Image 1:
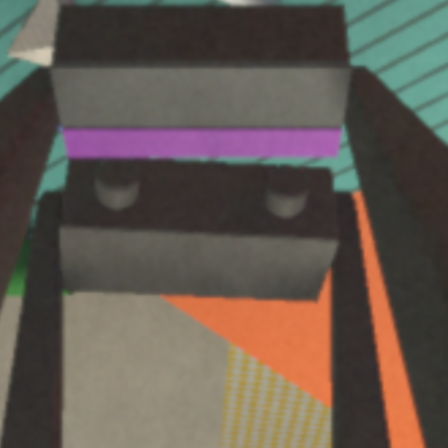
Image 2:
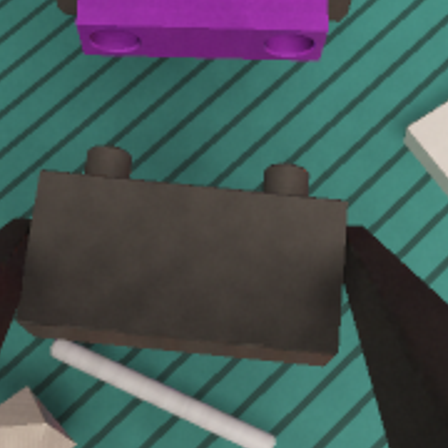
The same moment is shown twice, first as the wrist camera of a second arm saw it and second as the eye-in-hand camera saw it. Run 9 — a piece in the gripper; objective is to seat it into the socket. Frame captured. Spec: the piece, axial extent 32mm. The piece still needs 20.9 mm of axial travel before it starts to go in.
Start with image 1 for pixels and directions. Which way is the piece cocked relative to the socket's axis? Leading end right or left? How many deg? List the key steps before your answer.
Leading end at (203, 176)
30 mm back along its center line: (192, 255)
If it were straight, that would be at (205, 254)
The difference has a component of 12.4 px left
At about 4.9 px/mm, that's 12.4 / 4.9 = 2.5 mm
Its tail end leans asin(2.5 / 30) = 5° that way, so its leading end points right
=> 5° right

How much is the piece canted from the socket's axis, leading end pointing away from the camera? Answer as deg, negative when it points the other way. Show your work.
Leading end at (203, 176)
30 mm back along its center line: (192, 255)
If it were straight, that would be at (205, 254)
The difference has a component of 0.5 px toward the camera
At about 4.53 px/mm, that's 0.5 / 4.53 = 0.1 mm
Its tail end leans asin(0.1 / 30) = 0° that way
=> 0

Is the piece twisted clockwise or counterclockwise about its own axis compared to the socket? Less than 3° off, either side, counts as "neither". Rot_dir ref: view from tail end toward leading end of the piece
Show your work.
Across its leading end, its midline runs from (96, 170) to (309, 181)
Matched to the socket, that would run from (96, 171) to (309, 180)
So it's rolled about 0°
=> neither

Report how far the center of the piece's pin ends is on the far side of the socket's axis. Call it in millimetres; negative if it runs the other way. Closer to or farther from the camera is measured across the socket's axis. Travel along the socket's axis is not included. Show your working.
Image 1: leading end at (203, 176), socket at (203, 125)
Image 2: leading end at (198, 160), socket at (202, 43)
Let g be the gap along the axis, d the offset away from image 1's camera, and s the offset to the right in image 1
s ≈ -0.1 mm
In image 1 it looks 9.0 mm out along the axis: 0.56 g - 0.83 d = 9.0
In image 2 it looks 20.3 mm out along the axis: 0.9 g + 0.44 d + 0.01 s = 20.3
Solving: g = 20.9 mm, d = 3.3 mm
=> +3.3
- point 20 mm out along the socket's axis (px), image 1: (204, 189)
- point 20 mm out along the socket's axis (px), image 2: (199, 149)
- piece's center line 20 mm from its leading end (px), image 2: (186, 272)
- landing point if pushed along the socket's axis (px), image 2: (201, 51)
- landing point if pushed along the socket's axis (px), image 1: (202, 108)

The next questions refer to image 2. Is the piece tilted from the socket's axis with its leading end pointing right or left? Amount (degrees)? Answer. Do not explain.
5° right

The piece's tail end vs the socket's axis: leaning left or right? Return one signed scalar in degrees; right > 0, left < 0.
-5
